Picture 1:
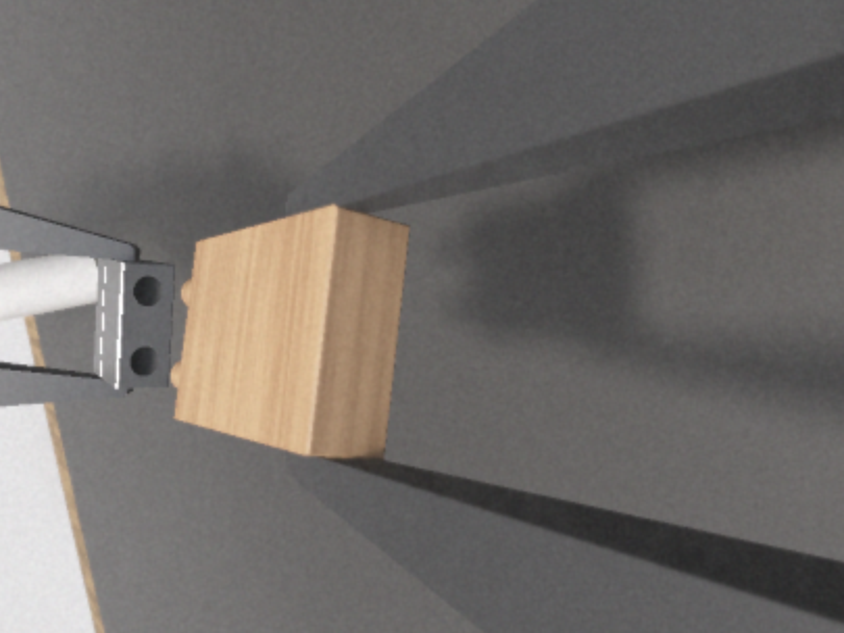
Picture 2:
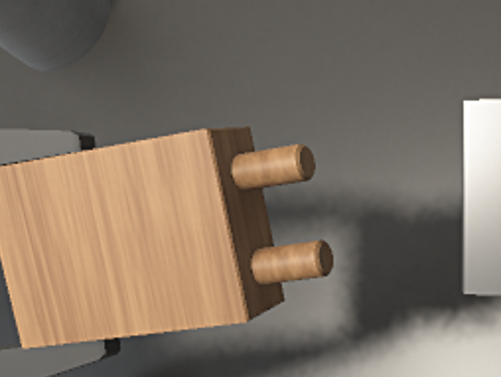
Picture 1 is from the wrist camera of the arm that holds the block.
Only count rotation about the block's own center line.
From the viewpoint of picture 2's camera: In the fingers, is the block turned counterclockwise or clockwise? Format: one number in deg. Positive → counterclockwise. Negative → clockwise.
+7
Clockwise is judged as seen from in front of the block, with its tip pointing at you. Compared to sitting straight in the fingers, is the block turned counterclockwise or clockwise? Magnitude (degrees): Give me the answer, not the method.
Counterclockwise, 7°
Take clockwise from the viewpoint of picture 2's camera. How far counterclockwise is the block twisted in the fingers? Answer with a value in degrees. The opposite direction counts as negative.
+7
